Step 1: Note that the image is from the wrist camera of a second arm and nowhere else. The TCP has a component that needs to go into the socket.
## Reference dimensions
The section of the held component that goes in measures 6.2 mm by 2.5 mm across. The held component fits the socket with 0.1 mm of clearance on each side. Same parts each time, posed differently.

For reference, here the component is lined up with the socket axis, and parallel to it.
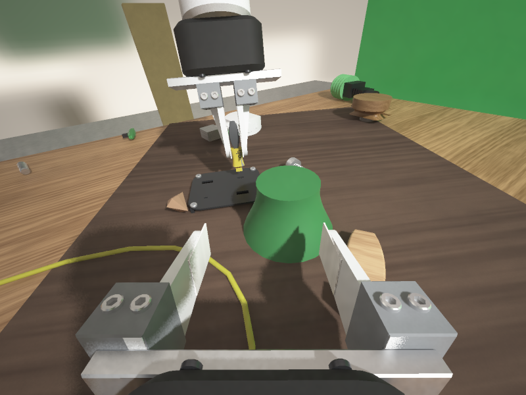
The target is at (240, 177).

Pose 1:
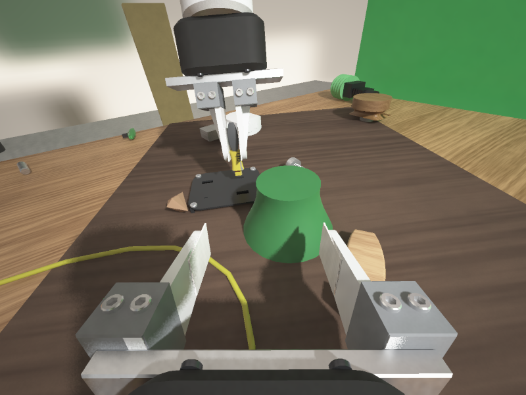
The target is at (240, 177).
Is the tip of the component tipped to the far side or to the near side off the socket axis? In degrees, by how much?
near side, 3°

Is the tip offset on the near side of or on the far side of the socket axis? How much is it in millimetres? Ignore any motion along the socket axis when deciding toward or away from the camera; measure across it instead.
near side, 10.0 mm

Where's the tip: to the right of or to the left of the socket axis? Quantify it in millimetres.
left, 1.0 mm

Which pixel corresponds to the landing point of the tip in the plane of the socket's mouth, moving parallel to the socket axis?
(240, 182)

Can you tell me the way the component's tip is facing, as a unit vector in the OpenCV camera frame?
[0.07, 0.82, 0.57]

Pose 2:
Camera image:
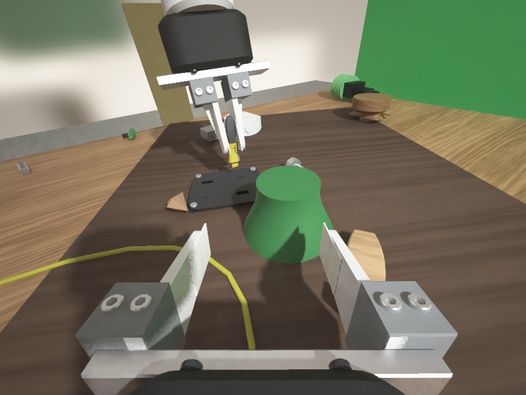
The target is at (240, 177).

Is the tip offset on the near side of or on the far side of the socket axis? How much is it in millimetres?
far side, 2.7 mm

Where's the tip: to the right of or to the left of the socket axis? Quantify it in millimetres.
left, 3.6 mm

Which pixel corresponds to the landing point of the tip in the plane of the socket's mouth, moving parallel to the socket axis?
(236, 176)

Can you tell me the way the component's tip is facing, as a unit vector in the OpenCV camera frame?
[0.02, 0.80, 0.60]

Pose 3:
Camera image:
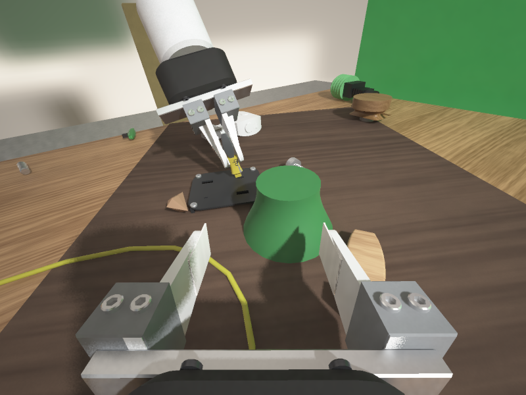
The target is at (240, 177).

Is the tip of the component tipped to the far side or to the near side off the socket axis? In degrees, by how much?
far side, 9°

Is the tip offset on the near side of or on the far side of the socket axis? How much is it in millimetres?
far side, 1.4 mm

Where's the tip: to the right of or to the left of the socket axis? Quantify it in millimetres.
left, 1.5 mm

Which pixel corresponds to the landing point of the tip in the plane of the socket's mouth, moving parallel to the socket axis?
(238, 176)

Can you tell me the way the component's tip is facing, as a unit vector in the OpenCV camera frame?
[0.18, 0.66, 0.73]

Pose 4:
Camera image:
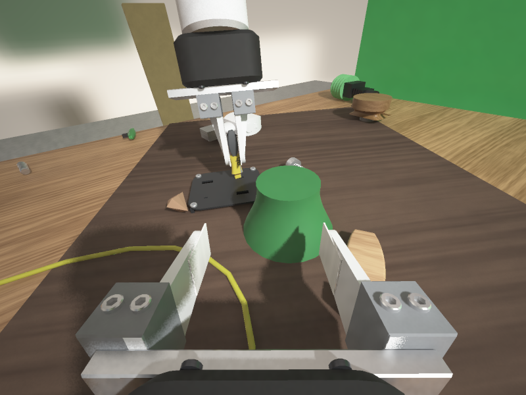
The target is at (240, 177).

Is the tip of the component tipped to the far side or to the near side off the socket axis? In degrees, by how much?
0°

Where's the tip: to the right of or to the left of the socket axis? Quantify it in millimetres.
left, 2.3 mm

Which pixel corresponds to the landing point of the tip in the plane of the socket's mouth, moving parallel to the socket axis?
(238, 177)

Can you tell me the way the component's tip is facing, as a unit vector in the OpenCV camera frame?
[0.06, 0.80, 0.60]

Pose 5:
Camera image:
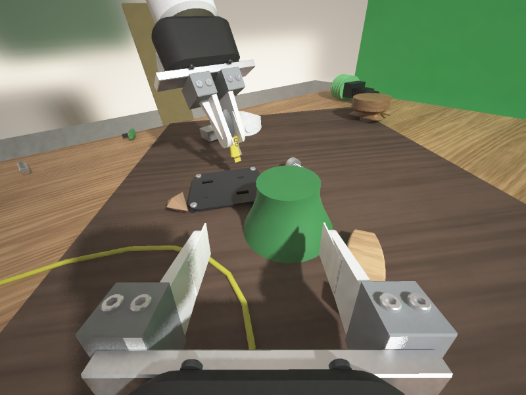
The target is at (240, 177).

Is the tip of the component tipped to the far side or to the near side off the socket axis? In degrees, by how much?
near side, 10°

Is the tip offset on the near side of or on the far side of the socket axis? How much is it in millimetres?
far side, 5.0 mm

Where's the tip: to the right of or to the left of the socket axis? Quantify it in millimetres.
left, 0.1 mm

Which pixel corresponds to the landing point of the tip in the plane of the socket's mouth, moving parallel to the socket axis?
(239, 174)

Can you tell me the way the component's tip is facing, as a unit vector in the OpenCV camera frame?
[0.19, 0.87, 0.46]

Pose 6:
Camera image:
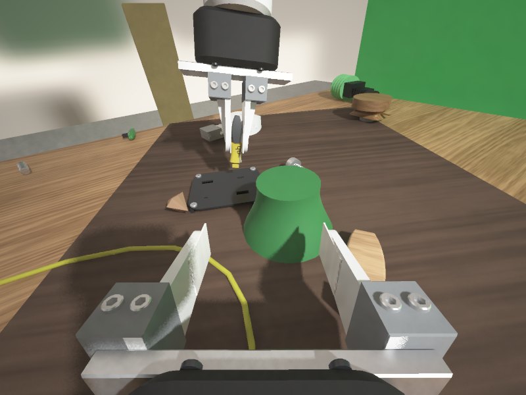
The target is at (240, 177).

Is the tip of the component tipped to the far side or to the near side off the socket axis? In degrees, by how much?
near side, 1°

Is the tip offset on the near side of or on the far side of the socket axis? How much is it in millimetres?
near side, 0.1 mm

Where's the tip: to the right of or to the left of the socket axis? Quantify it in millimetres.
left, 3.2 mm

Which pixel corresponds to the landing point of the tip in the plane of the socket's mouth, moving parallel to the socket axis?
(237, 177)

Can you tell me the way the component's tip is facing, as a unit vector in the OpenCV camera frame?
[-0.10, 0.82, 0.56]

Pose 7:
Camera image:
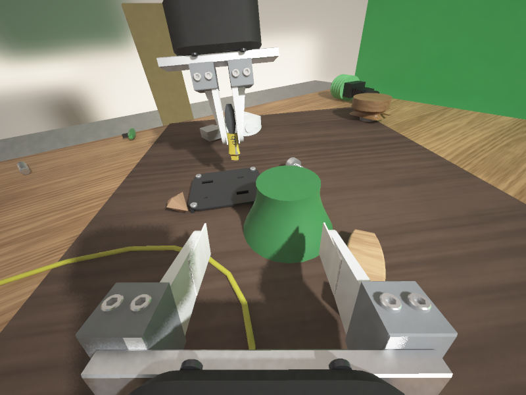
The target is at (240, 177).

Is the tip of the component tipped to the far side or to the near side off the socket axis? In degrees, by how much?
near side, 9°

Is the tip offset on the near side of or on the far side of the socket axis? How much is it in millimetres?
near side, 2.0 mm

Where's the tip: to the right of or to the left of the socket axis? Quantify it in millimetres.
left, 2.5 mm

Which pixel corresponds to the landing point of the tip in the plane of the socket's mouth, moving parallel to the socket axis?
(238, 178)

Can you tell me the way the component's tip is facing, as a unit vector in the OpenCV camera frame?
[0.05, 0.88, 0.46]
